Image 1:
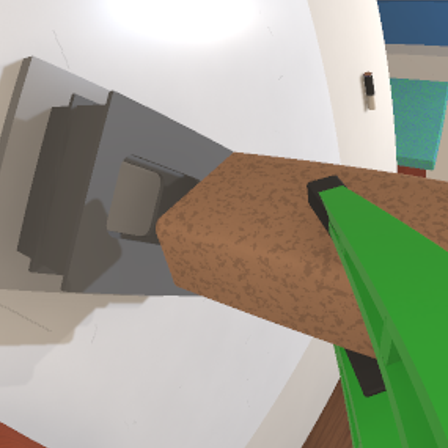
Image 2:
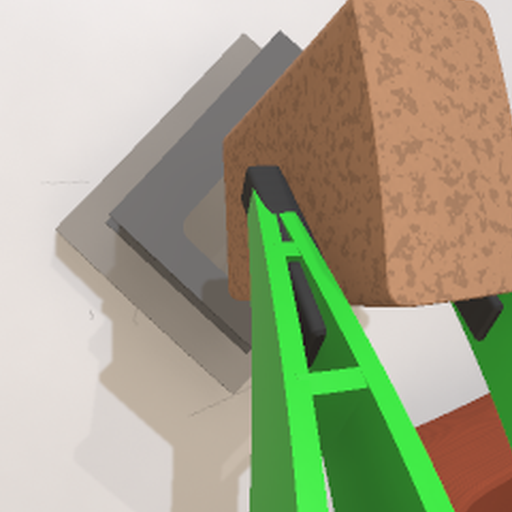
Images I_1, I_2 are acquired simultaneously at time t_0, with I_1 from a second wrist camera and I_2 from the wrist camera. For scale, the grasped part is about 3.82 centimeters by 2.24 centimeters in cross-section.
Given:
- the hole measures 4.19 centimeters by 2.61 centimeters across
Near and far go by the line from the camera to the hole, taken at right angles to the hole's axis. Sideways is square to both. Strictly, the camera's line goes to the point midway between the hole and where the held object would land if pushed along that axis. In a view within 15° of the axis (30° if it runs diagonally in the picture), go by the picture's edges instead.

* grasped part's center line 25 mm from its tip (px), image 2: [315, 197]
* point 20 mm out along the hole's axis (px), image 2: [284, 192]
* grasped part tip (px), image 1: [208, 216]
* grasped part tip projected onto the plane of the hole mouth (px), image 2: [241, 227]
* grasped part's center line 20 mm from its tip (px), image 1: [271, 231]
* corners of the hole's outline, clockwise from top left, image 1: [124, 151], [204, 181], [188, 250], [103, 236]
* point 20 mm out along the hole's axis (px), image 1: [207, 216]
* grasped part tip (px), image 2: [272, 214]
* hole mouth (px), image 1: [159, 205]
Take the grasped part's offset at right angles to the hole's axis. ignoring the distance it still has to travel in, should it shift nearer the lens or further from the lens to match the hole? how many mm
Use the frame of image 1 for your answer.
further from the lens, 8 mm
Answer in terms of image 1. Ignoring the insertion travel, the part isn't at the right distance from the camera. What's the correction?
Move it farther from the camera.
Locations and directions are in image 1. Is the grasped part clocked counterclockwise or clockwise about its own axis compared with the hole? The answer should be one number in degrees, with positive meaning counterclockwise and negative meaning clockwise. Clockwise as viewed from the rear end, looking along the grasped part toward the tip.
44
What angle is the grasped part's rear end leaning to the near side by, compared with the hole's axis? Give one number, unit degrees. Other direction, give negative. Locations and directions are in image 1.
0
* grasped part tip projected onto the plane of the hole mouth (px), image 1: [142, 201]
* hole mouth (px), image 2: [260, 204]
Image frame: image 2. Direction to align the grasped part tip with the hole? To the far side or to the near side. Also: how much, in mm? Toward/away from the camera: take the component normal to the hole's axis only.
8 mm to the far side
